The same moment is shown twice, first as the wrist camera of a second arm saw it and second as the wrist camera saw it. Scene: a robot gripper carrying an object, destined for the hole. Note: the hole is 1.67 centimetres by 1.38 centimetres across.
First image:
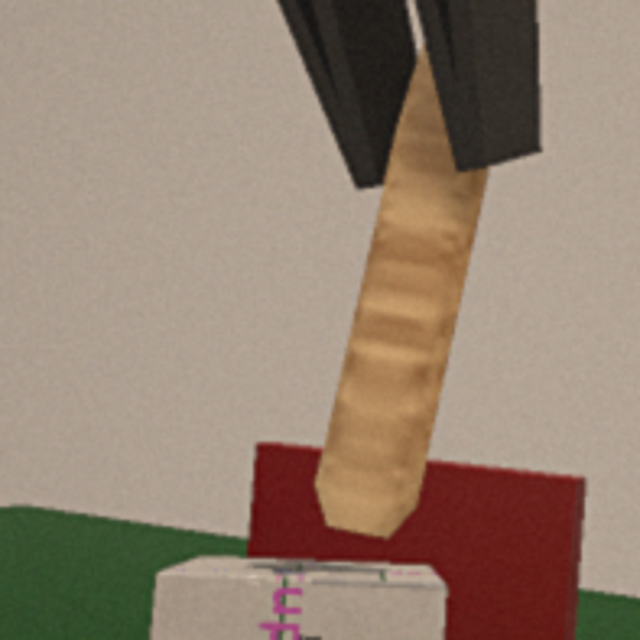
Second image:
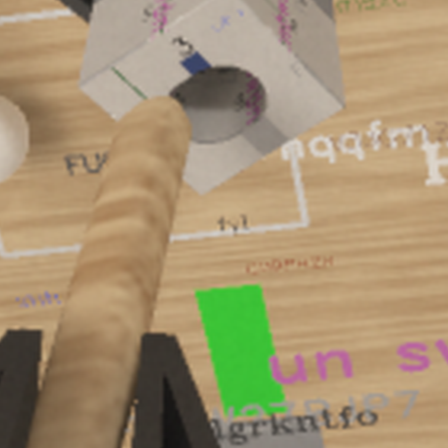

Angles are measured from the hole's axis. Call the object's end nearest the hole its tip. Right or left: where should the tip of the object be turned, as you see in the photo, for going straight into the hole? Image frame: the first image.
right
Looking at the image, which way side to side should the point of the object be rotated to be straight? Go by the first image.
Right
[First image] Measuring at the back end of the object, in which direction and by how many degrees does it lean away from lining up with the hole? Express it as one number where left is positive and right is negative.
-8.7°
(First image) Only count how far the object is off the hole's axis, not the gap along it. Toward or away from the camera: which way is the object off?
Toward the camera
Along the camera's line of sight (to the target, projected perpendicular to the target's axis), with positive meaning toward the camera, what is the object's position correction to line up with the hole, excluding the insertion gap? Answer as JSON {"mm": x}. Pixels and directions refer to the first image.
{"mm": -7.9}
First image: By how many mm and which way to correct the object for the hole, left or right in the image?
4.1 mm left
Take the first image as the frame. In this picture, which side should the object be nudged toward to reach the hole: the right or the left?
It should be nudged toward the left.
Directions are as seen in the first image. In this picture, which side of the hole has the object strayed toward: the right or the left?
It has strayed toward the right.
